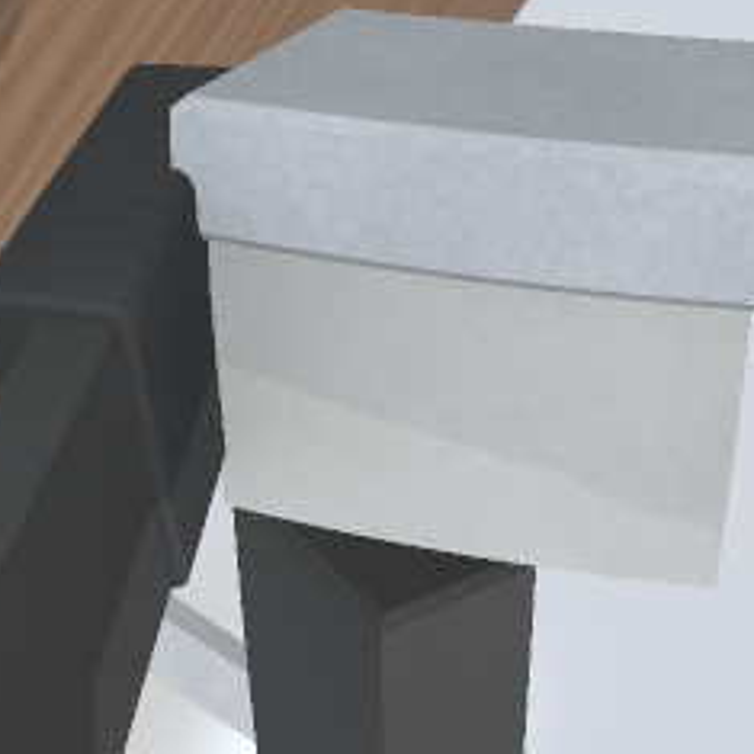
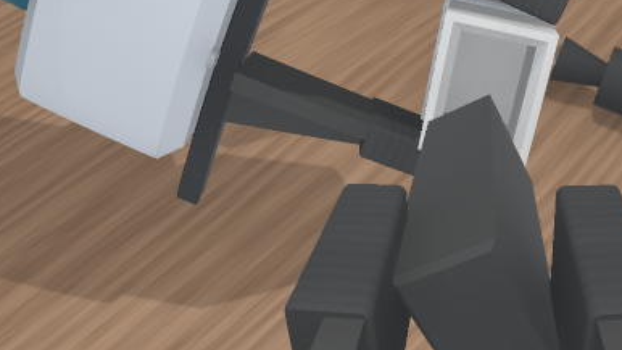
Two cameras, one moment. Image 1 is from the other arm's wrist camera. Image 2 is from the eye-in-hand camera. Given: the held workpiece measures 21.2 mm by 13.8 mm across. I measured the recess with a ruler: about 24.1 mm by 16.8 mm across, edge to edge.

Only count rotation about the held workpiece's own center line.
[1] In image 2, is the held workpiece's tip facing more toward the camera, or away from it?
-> Away
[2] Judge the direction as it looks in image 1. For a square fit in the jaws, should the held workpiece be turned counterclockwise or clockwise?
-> Counterclockwise
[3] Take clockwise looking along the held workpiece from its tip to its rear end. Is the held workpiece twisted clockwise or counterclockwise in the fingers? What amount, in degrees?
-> Clockwise, 25°
